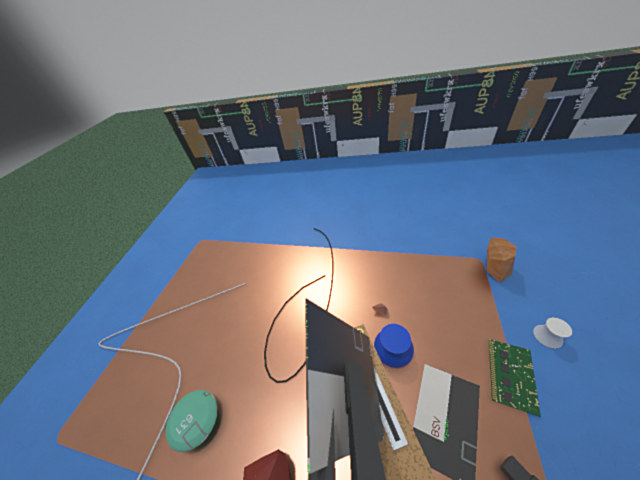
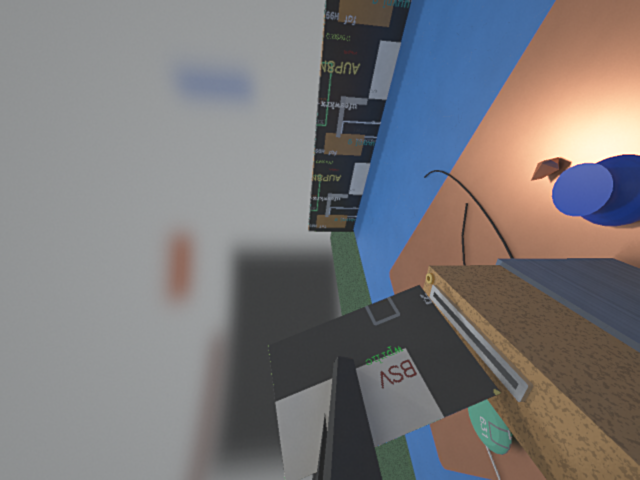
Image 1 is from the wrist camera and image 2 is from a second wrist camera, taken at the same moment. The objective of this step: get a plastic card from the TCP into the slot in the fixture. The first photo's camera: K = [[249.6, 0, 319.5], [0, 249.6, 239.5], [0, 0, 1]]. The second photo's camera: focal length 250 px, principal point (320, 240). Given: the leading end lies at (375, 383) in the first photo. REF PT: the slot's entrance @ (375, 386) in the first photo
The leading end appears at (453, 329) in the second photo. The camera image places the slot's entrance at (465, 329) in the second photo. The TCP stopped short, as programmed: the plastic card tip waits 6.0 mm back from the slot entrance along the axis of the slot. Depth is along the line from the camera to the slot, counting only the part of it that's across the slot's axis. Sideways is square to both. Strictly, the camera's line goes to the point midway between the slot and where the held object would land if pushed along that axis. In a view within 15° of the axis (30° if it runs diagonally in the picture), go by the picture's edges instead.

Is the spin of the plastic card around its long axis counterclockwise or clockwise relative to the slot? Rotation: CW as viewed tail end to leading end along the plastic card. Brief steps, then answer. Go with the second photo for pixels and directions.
Across its leading end, its midline runs from (421, 286) to (498, 389)
Matched to the slot, that would run from (421, 296) to (500, 379)
So it's rolled about 18° clockwise
=> Clockwise
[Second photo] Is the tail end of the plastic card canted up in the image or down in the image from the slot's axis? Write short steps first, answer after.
Leading end at (453, 329)
50 mm back along its center line: (351, 371)
If it were straight, that would be at (345, 333)
The difference has a component of 39.6 px down in the image
At about 2.51 px/mm, that's 39.6 / 2.51 = 15.8 mm
Its tail end leans asin(15.8 / 50) = 18° that way, so its leading end points up in the image
=> Down
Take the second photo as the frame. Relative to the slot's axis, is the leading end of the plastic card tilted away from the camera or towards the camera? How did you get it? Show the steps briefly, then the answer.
If it were straight, the plastic card would be seen about 57° from end-on
It's seen about 70° from end-on
Its tail end leans 70 - 57 = 13° away from the camera, so its leading end points towards the camera
=> Towards
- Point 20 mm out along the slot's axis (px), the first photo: (376, 376)
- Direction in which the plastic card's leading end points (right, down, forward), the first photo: [0.45, 0.48, 0.75]
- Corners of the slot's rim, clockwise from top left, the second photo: (434, 291), (518, 383), (515, 390), (432, 296)
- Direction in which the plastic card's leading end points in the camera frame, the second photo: [0.93, -0.36, 0.04]
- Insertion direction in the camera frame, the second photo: [0.99, 0.00, 0.12]
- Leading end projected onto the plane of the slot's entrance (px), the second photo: (465, 329)
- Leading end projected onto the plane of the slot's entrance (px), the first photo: (375, 385)
